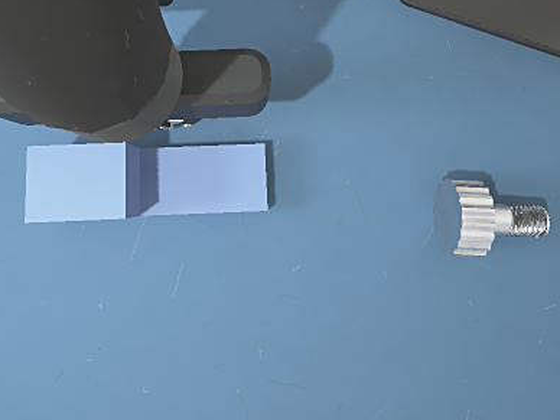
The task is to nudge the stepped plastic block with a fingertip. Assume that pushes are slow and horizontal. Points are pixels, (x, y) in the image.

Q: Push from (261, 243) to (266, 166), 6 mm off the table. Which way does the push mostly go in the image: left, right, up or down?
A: up

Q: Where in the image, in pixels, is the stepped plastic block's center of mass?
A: (126, 182)

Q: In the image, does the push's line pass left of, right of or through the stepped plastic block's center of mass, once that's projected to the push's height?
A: Right of it

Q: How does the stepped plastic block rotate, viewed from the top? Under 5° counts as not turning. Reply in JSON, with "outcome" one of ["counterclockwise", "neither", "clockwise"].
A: {"outcome": "counterclockwise"}
